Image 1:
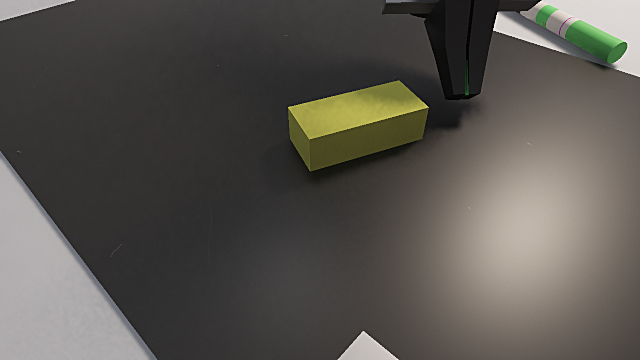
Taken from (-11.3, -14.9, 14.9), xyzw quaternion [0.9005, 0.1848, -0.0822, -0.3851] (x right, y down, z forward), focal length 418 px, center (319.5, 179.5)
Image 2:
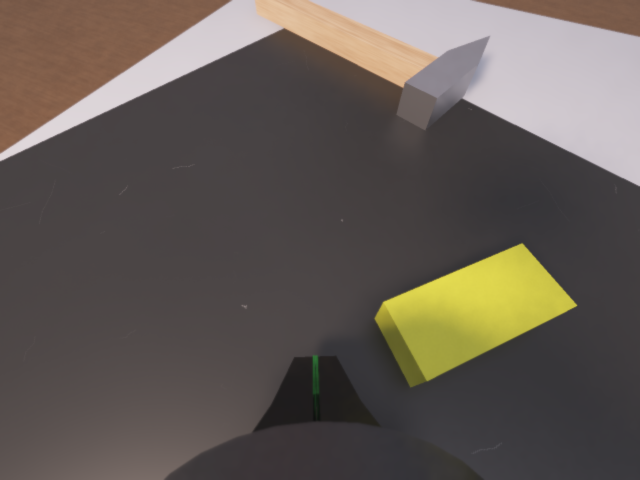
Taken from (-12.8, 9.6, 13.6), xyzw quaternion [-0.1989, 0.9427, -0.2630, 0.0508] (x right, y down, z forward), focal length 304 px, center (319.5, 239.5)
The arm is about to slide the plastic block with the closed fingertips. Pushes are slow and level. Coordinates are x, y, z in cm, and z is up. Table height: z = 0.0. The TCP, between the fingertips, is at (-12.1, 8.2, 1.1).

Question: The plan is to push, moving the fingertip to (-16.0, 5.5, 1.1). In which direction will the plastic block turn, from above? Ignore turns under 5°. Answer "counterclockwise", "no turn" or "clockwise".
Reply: counterclockwise

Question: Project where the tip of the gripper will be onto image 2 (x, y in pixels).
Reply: (433, 350)

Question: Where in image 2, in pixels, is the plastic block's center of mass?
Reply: (468, 312)
